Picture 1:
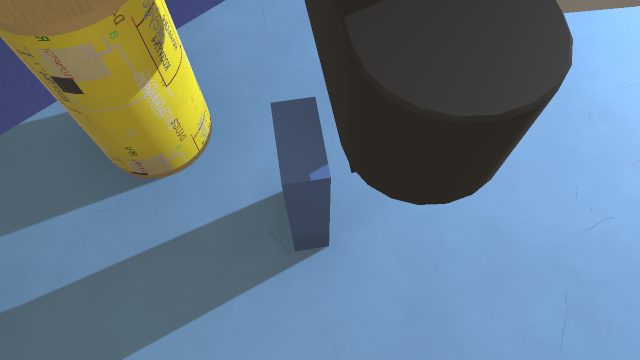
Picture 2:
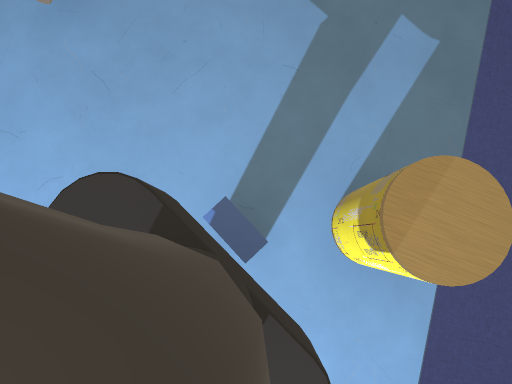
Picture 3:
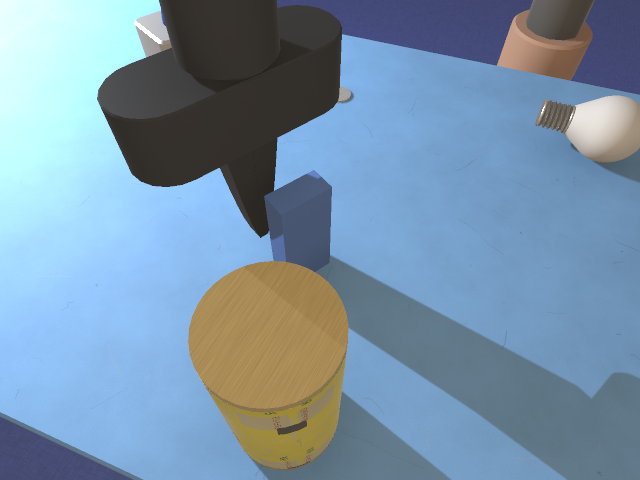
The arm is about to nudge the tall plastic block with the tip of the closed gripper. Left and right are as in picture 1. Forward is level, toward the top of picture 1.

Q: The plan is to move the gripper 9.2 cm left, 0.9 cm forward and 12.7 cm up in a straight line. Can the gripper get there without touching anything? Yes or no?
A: No
